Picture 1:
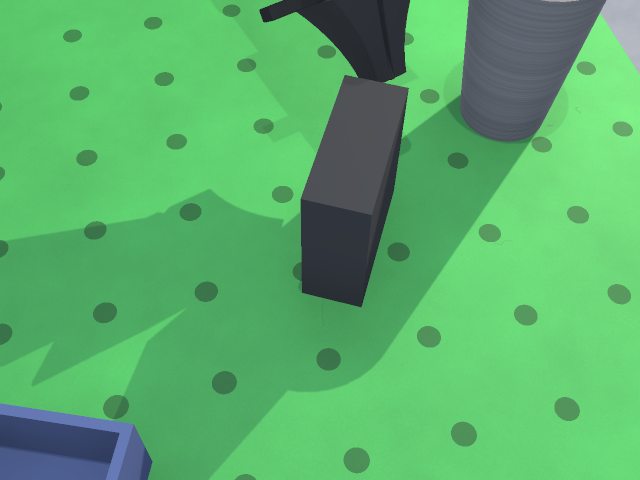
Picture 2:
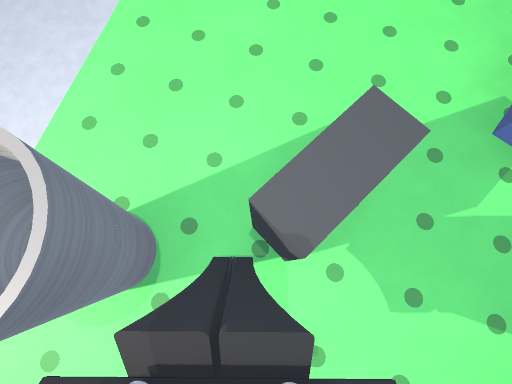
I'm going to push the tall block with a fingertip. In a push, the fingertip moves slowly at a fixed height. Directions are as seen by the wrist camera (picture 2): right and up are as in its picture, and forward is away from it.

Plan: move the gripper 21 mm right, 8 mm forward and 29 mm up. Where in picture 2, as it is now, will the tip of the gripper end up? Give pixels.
(282, 199)

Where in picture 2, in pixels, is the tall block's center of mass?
(320, 190)

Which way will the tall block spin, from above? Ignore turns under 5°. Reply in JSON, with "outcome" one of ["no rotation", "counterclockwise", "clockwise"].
{"outcome": "clockwise"}

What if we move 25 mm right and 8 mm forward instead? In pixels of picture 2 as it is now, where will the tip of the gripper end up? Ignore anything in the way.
(291, 266)
